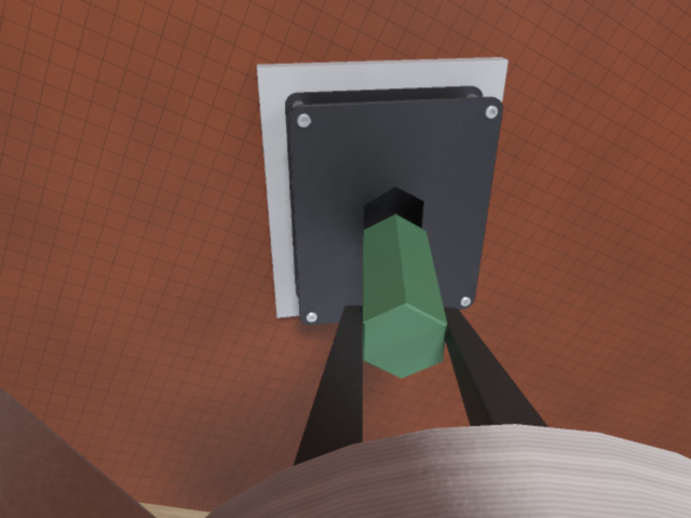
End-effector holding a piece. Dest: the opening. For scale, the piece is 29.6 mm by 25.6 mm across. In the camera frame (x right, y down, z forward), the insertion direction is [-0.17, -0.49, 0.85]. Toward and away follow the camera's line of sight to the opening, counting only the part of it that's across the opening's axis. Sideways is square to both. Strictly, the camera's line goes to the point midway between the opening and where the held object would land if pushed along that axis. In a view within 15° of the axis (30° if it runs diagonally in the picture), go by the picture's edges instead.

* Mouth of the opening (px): (393, 219)
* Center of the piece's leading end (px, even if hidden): (393, 245)
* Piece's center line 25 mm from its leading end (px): (397, 276)
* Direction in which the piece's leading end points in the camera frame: [0.03, -0.49, 0.87]
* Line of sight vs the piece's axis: 28°

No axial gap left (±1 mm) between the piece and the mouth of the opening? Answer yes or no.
No
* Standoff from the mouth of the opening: 11.9 mm
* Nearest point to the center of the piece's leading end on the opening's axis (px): (400, 231)
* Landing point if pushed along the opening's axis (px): (387, 233)

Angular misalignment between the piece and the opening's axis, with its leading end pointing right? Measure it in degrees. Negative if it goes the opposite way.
10

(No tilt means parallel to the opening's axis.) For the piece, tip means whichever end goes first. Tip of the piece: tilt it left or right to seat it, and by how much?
Left by 10°

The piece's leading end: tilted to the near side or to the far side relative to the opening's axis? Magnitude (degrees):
Far side, 6°

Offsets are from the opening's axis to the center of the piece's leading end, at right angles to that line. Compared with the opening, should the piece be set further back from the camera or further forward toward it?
Further forward

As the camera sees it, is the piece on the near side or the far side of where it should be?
the far side
